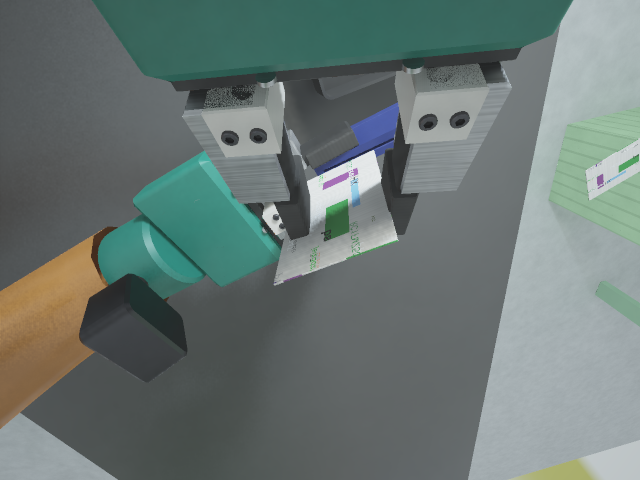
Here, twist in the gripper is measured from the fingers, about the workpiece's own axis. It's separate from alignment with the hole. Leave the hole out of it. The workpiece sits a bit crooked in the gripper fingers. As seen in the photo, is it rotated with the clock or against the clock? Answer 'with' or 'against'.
against
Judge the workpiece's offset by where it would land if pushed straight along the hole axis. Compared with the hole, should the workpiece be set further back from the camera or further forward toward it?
Further forward
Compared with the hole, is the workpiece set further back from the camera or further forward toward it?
Further back
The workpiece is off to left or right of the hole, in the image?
Left
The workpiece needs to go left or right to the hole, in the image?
Right
